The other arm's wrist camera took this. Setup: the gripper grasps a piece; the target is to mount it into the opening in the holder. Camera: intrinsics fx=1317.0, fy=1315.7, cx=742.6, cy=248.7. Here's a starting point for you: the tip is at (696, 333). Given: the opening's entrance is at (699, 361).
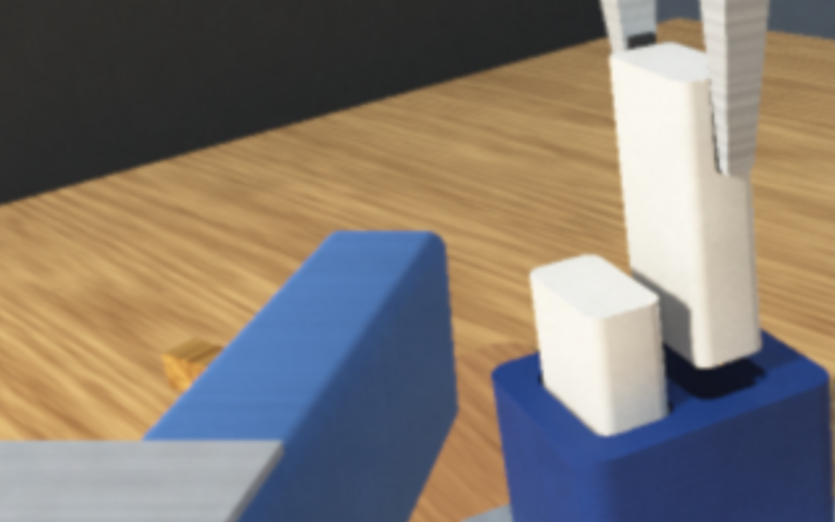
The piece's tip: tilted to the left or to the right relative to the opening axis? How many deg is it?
0°
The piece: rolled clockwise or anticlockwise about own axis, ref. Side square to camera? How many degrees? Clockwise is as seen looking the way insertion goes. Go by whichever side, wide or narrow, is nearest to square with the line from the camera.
28° anticlockwise
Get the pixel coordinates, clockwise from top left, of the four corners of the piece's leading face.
(631, 318), (692, 300), (766, 348), (702, 370)
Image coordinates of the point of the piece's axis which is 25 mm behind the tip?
(688, 229)
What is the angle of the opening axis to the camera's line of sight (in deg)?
63
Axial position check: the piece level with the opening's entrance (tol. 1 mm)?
no
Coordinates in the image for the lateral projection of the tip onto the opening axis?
(697, 332)
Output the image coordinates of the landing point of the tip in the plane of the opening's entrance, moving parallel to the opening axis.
(699, 361)
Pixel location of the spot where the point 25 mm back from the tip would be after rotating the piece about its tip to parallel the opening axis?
(688, 229)
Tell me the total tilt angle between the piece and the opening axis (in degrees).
0
